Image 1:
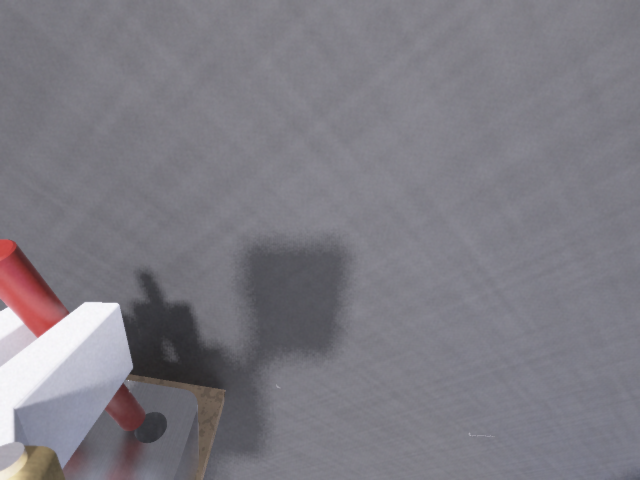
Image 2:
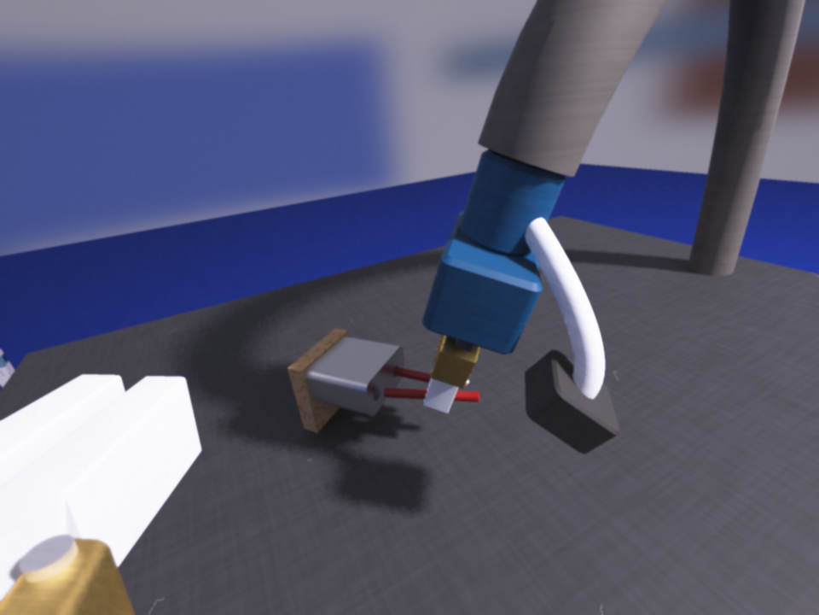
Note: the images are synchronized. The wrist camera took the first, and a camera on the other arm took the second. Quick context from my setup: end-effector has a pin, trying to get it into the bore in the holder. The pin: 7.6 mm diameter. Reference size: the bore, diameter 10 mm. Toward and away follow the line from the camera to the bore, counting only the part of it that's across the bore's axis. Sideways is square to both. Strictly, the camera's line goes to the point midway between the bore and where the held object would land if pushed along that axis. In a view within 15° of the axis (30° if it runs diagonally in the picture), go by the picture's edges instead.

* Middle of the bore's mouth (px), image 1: (151, 427)
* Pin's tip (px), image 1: (133, 419)
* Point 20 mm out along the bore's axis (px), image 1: (144, 399)
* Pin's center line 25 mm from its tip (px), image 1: (101, 381)
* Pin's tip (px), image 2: (385, 392)
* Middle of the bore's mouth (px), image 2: (376, 395)
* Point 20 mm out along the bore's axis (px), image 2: (398, 400)
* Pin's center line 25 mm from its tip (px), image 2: (415, 394)
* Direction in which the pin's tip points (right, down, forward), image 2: [-0.97, 0.01, 0.24]
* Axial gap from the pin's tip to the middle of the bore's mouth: 0.48 cm
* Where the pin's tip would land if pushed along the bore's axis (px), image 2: (379, 391)
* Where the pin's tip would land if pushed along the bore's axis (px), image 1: (135, 425)

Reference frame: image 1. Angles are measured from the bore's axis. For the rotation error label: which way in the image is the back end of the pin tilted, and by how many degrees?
Left, 11°

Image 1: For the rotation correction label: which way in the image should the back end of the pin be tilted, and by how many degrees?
Right, 11°

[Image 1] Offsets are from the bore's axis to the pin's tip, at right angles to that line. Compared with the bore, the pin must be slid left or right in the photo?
Right

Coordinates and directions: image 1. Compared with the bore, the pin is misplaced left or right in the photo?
Left

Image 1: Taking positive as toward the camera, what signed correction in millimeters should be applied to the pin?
+2.8 mm

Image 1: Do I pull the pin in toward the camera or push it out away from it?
Pull it in toward the camera, 2.8 mm.
